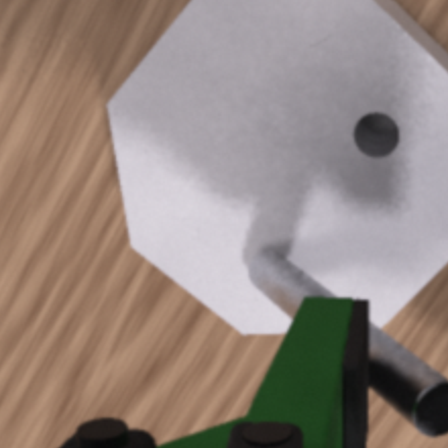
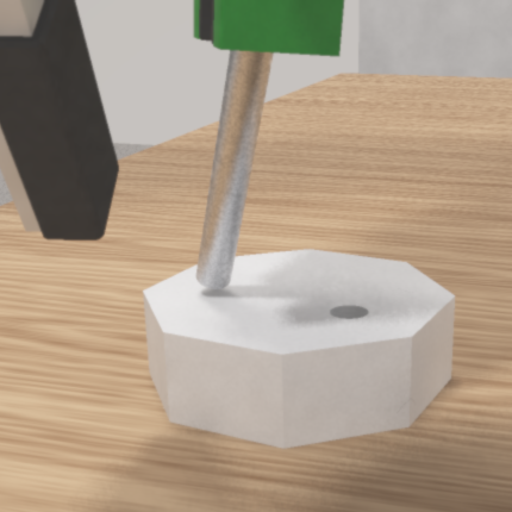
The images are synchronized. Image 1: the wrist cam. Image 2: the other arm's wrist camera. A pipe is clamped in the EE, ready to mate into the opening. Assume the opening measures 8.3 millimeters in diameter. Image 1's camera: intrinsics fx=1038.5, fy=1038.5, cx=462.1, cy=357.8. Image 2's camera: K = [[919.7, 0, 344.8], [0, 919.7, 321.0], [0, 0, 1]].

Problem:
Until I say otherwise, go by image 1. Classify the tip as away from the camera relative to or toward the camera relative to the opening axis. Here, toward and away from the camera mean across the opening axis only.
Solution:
Away

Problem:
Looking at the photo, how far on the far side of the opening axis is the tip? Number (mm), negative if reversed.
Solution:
29.9

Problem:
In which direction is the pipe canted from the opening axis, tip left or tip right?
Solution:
Left

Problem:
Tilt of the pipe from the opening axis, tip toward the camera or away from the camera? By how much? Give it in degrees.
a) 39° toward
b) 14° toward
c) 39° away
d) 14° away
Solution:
d

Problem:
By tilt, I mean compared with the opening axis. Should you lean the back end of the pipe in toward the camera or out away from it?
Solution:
away
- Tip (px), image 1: (268, 271)
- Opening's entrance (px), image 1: (376, 135)
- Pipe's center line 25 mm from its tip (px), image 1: (314, 308)
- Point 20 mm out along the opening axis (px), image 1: (371, 166)
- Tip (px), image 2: (213, 277)
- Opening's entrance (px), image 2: (349, 311)
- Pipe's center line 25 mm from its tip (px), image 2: (228, 186)
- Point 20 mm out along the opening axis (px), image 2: (349, 219)
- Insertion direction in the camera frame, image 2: [0.00, 0.93, 0.36]
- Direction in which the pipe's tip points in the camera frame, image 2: [-0.22, 0.70, 0.68]
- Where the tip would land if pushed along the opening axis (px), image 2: (214, 293)
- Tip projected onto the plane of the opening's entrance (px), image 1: (271, 263)
